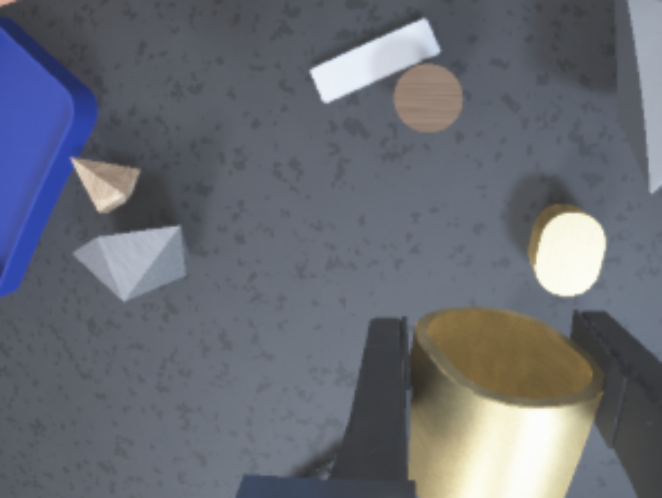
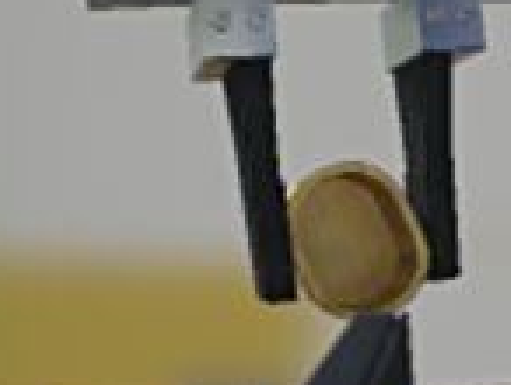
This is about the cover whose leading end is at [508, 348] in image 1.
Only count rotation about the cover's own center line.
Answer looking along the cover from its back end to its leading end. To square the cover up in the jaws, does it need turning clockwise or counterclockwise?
counterclockwise
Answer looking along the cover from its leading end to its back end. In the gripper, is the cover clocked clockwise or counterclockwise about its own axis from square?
counterclockwise
